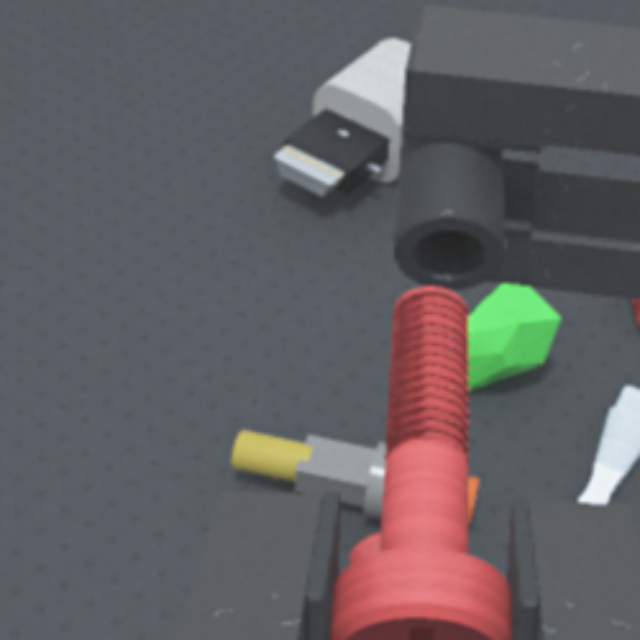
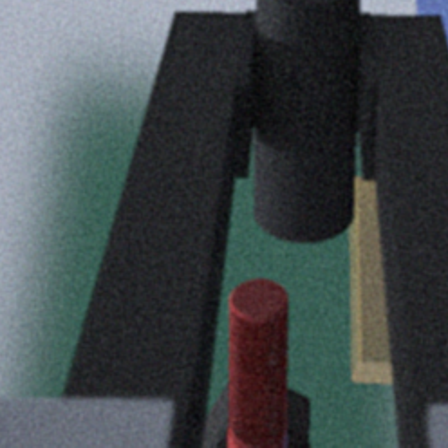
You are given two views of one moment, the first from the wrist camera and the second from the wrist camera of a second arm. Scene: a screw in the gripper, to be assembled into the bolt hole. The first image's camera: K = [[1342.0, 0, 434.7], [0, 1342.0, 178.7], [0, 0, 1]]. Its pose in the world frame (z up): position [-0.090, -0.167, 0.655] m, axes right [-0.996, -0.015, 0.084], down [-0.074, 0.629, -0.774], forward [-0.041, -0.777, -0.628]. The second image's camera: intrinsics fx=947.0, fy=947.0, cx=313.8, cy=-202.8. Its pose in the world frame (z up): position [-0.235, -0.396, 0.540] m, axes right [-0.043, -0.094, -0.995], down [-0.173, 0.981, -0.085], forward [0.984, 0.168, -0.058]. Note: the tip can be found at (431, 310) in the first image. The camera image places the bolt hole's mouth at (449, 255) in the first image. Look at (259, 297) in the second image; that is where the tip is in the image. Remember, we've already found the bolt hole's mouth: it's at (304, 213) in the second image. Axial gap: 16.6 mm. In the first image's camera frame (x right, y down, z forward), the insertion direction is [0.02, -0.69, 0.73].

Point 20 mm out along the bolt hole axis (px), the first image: (447, 366)
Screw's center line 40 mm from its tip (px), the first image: (422, 592)
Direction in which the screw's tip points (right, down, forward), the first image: [0.02, -0.69, 0.73]
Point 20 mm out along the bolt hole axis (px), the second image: (302, 327)
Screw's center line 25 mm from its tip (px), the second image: (257, 431)
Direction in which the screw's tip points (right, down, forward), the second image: [0.02, -0.98, -0.17]
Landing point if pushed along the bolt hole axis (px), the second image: (260, 203)
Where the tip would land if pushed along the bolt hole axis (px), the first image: (434, 219)
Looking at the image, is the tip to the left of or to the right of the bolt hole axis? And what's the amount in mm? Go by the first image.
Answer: Left, 2.3 mm
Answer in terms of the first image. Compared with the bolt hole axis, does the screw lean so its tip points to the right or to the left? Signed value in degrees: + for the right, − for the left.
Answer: 0
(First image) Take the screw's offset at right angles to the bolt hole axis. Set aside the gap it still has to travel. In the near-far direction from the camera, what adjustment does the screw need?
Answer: Move it farther from the camera.
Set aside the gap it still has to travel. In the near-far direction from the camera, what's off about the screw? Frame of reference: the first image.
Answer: It's too near the camera.
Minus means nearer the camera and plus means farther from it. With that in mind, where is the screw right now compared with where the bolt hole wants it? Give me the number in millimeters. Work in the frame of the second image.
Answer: +2.6 mm
